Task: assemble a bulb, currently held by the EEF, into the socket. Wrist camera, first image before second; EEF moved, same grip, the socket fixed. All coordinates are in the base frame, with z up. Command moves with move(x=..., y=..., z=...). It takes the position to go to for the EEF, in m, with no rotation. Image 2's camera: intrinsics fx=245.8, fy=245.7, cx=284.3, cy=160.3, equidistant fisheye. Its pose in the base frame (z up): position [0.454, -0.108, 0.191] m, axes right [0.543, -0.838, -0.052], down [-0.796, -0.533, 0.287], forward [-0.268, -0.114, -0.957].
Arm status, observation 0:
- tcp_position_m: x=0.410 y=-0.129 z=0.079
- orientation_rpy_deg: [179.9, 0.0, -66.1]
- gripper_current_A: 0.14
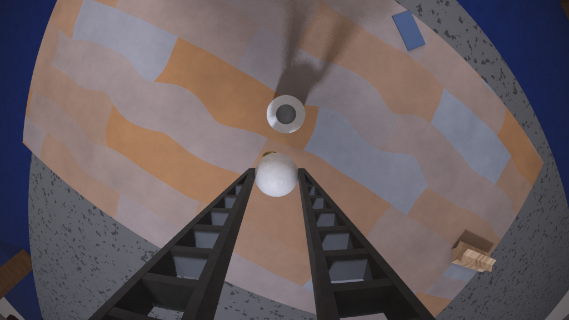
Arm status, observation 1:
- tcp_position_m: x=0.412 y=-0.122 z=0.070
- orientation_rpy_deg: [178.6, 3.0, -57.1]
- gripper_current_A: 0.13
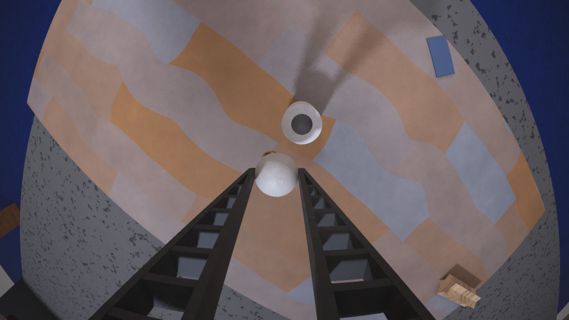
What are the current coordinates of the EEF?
x=0.412 y=-0.122 z=0.070
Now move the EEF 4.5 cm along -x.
move(x=0.367, y=-0.122, z=0.070)
